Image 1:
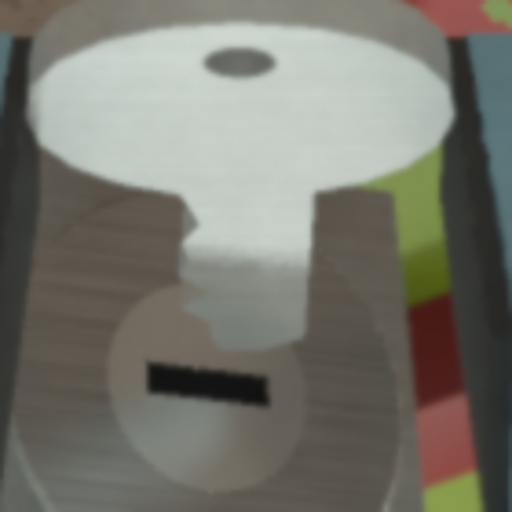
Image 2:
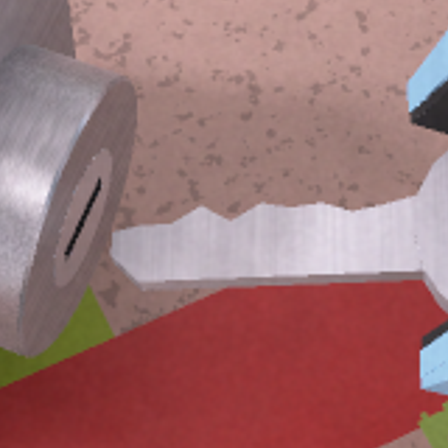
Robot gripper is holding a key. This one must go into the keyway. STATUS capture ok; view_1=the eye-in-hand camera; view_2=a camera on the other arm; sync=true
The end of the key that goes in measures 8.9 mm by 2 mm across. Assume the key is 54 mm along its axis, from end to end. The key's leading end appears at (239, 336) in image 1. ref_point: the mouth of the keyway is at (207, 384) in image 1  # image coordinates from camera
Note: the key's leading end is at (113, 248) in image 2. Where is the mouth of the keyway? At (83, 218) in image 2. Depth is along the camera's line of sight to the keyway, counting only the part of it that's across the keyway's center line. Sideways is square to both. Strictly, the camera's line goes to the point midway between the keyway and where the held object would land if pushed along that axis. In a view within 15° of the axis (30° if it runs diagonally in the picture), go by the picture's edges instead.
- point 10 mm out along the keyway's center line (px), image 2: (174, 250)
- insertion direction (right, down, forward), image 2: [-0.93, -0.32, 0.17]
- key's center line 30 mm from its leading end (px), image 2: (409, 235)
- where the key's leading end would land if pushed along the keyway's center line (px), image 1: (222, 360)

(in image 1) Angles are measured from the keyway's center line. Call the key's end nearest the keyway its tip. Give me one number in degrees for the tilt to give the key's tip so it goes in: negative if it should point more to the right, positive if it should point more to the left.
+10.7°

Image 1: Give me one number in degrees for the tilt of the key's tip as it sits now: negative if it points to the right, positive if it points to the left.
-10.7°
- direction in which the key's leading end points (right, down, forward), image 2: [-0.99, 0.04, 0.15]
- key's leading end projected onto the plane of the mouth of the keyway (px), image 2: (79, 236)
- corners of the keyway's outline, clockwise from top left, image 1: (145, 360), (268, 375), (270, 408), (145, 393)
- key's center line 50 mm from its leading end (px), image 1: (239, 33)

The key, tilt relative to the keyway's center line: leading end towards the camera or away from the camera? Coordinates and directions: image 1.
away
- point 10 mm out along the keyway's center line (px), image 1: (255, 319)

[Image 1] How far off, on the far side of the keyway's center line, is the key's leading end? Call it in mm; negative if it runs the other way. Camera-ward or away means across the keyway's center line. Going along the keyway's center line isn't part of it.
2.2
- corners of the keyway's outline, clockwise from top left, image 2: (100, 175), (101, 186), (66, 262), (64, 251)

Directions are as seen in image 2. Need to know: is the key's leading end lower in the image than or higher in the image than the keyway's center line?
lower

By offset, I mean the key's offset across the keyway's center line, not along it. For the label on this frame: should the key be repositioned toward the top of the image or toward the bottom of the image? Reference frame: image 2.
Top

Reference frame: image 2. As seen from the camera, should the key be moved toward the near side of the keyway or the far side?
near

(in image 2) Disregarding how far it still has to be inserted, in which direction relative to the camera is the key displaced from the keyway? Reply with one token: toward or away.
away
